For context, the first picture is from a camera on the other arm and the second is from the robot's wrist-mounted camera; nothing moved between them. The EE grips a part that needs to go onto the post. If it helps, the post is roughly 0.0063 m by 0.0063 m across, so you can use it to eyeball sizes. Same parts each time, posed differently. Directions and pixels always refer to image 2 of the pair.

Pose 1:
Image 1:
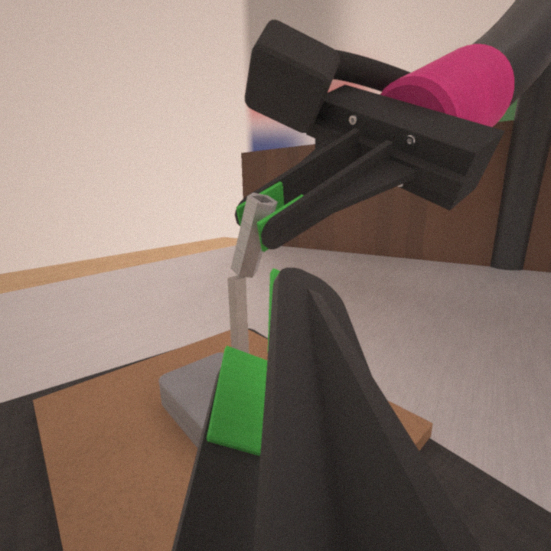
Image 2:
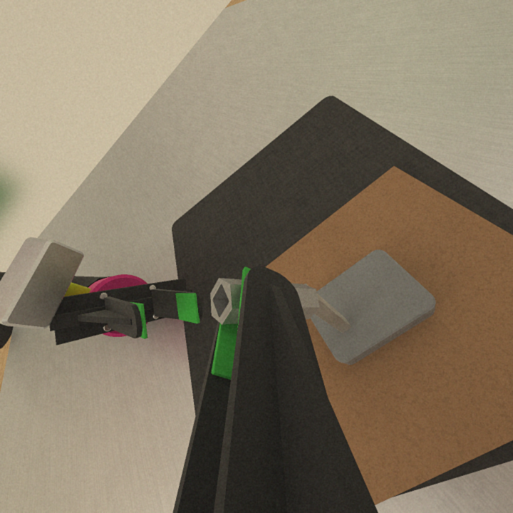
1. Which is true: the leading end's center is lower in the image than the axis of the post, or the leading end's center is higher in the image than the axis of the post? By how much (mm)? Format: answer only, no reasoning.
lower, 3.9 mm
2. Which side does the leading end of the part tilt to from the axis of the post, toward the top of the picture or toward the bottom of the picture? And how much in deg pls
up, 11 degrees
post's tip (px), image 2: (303, 294)
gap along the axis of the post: 2.6 mm

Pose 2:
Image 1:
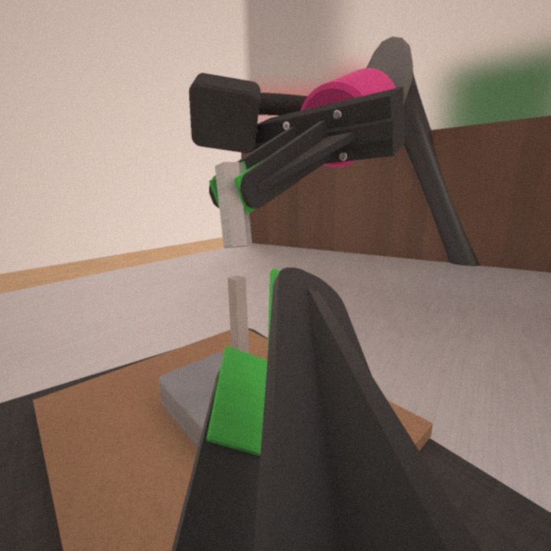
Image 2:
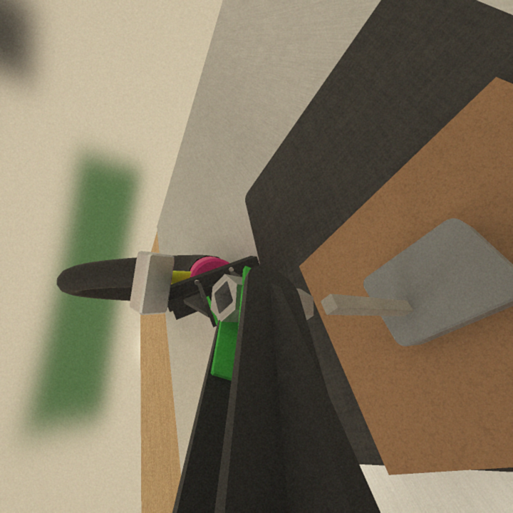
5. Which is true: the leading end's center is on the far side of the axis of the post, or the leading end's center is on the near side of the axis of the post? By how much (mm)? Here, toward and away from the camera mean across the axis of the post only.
far side, 0.9 mm
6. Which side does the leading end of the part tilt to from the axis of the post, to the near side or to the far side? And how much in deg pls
far side, 10 degrees
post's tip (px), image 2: (328, 304)
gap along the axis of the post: 14.3 mm

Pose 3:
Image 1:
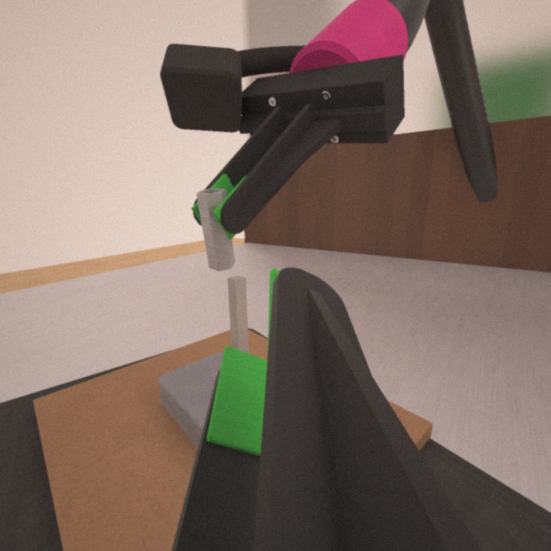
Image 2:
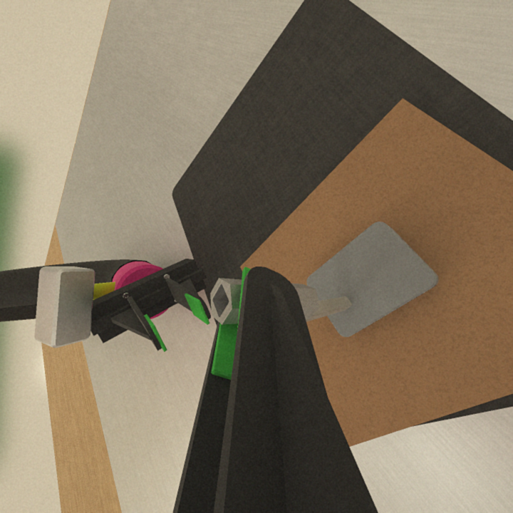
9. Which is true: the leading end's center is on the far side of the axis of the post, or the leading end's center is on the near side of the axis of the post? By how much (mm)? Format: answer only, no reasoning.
near side, 10.7 mm
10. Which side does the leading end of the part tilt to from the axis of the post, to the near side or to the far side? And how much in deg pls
near side, 11 degrees
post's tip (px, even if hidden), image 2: (290, 316)
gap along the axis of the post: 3.9 mm

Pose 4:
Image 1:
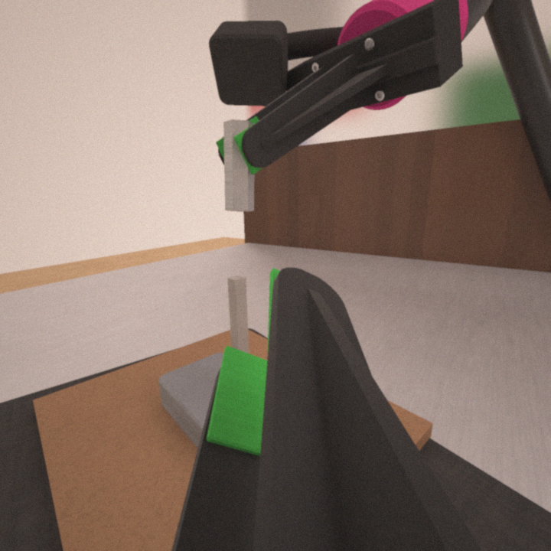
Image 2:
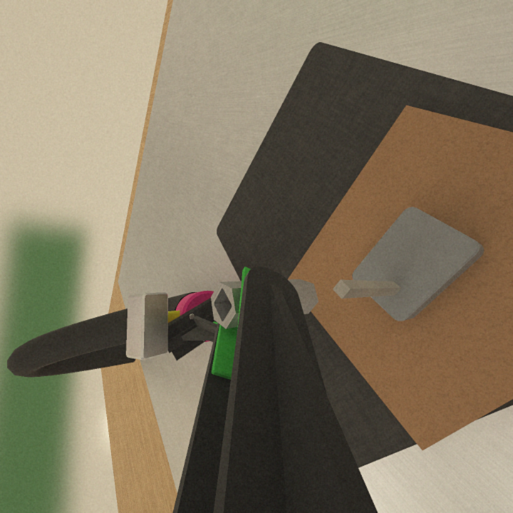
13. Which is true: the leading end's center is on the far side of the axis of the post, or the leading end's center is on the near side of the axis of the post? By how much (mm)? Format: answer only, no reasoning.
near side, 2.6 mm
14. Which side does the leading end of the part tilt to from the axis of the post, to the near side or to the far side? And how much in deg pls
0 degrees
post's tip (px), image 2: (341, 289)
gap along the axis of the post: 30.1 mm

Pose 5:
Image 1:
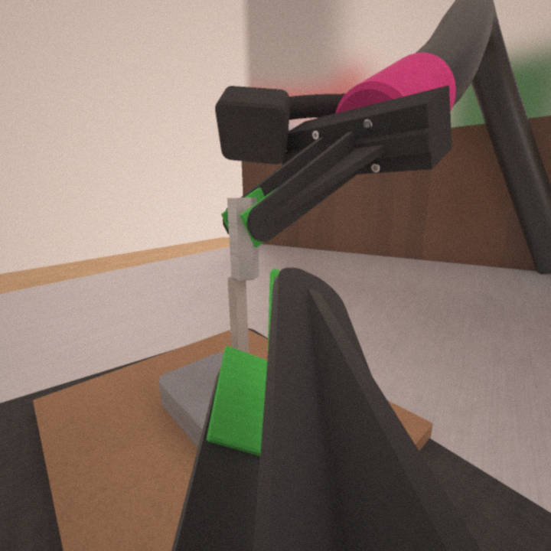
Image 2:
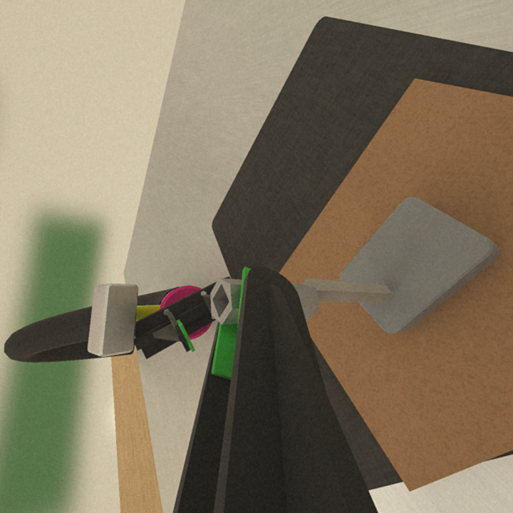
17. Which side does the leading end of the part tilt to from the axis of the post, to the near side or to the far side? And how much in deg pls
0 degrees
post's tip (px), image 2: (307, 289)
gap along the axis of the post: 0.1 mm

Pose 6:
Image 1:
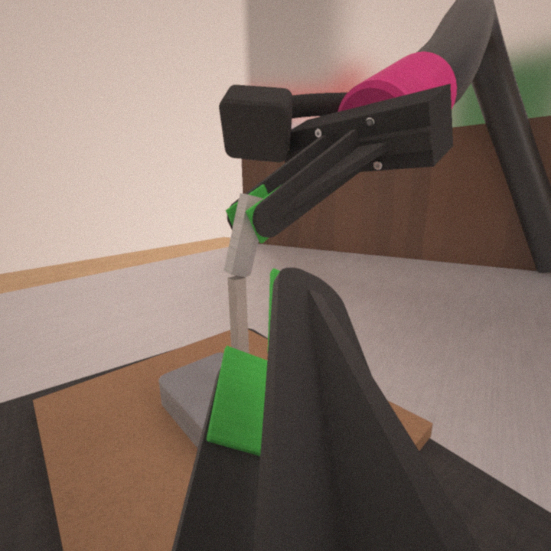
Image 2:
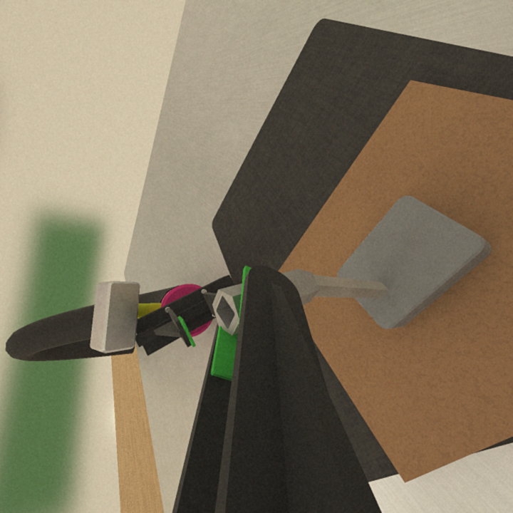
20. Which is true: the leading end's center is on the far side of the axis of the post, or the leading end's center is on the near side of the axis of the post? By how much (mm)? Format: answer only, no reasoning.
near side, 1.6 mm
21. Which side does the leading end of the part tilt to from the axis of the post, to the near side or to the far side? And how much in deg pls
far side, 4 degrees
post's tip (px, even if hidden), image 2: (304, 285)
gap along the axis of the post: 1.7 mm
